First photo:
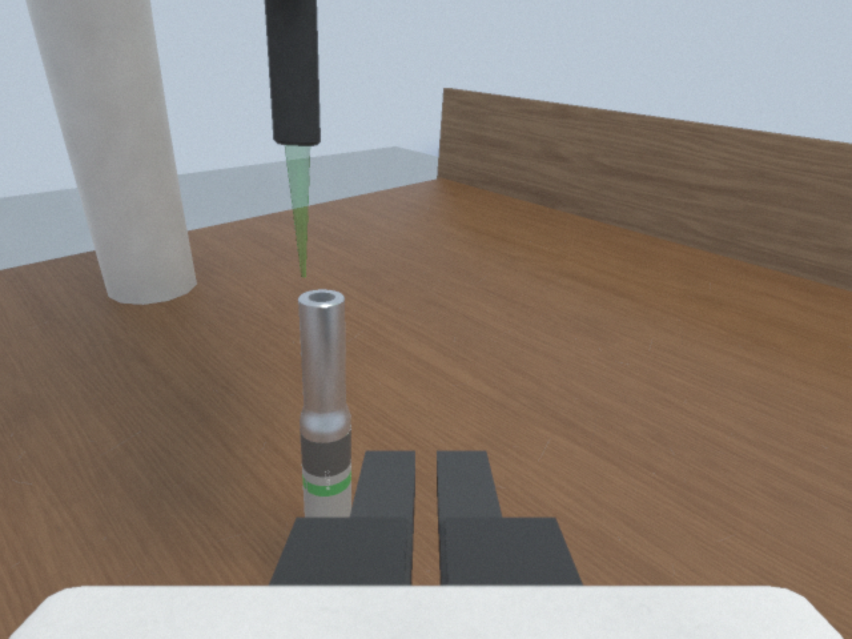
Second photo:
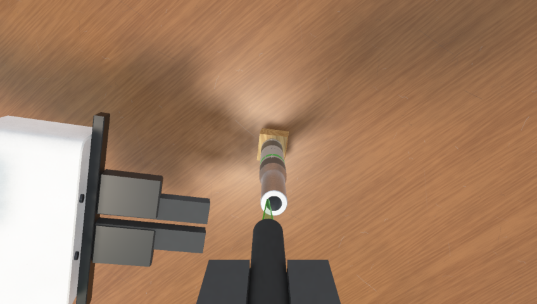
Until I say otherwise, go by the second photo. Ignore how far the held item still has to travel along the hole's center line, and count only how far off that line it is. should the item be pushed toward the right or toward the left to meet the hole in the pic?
toward the right
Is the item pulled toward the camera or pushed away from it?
pulled
